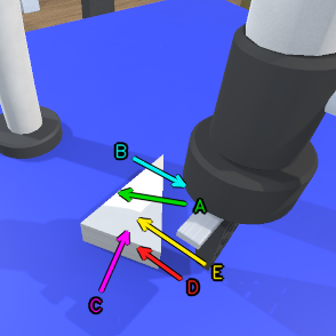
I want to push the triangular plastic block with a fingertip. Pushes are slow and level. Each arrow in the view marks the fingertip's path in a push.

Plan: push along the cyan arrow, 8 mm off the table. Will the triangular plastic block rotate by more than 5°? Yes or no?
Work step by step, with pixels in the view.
The push goes from (134, 158) to (183, 185).
In the view, it goes mostly right.
The center of mass is at (135, 214).
The push's line passes above the center of mass.
Pushing right, above the center of mass, turns it clockwise.
Answer: Yes
